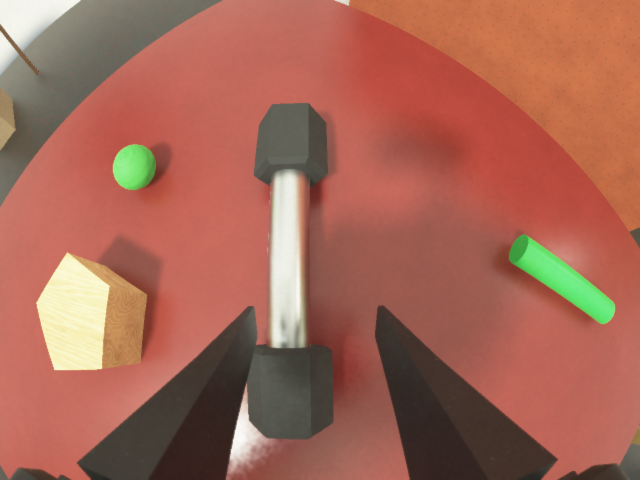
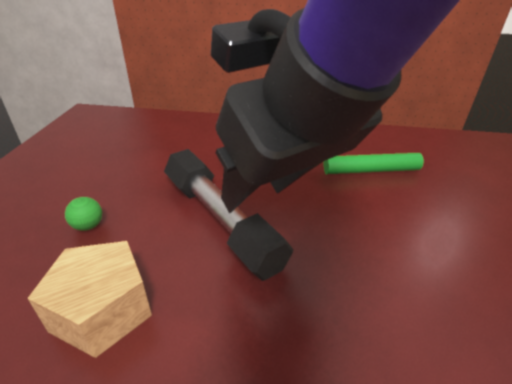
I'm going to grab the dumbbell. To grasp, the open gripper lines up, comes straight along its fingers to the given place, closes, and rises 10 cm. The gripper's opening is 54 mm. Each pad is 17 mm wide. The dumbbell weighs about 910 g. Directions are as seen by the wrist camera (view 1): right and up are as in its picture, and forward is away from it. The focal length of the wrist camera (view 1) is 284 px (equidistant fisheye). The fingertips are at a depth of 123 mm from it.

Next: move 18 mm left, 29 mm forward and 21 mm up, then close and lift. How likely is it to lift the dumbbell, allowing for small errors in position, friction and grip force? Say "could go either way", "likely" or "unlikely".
could go either way

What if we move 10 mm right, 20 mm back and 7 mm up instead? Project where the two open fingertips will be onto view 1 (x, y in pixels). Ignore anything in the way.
(269, 318) and (411, 315)

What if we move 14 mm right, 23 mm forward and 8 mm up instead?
(291, 294) and (393, 293)
